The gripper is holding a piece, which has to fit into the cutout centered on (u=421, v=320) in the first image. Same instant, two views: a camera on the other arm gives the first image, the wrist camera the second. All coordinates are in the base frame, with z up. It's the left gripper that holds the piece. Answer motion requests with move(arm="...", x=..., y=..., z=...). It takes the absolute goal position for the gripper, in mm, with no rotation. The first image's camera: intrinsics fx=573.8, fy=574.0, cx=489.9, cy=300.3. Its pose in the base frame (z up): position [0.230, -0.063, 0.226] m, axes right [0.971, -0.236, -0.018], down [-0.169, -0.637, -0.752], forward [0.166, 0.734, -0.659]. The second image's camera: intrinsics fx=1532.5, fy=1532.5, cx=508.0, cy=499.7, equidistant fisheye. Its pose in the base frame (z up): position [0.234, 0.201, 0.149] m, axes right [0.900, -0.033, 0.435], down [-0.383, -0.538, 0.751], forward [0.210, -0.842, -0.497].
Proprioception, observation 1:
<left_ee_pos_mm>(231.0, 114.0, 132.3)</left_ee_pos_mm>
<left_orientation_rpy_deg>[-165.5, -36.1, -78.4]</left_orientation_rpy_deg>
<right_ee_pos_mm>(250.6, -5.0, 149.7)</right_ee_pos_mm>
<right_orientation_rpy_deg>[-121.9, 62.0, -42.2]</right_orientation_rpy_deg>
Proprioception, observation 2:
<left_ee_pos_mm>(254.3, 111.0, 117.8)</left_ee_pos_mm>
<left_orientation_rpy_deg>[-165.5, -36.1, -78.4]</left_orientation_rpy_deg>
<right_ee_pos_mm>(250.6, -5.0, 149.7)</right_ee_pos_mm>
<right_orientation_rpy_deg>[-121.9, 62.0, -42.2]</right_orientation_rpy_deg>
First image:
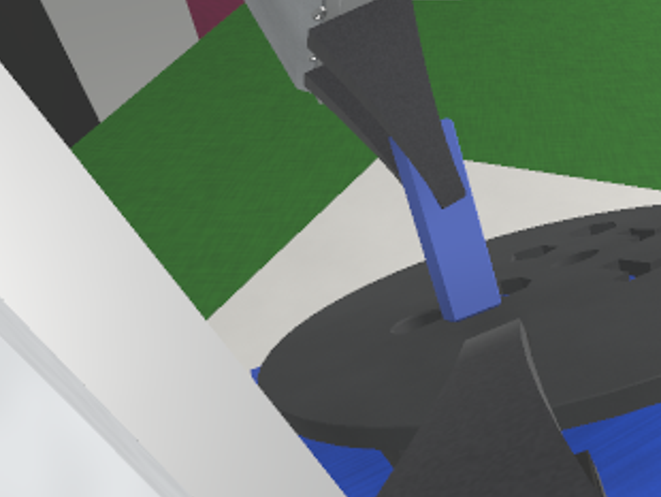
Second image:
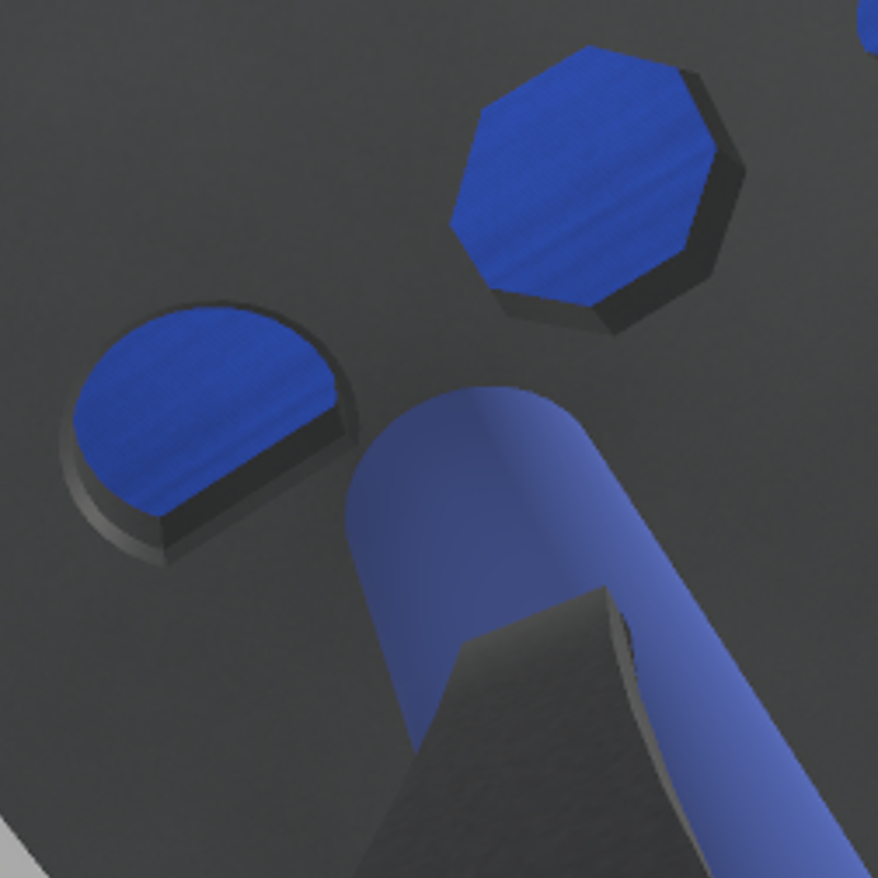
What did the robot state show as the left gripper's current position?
(254.3, 111.0, 117.8)
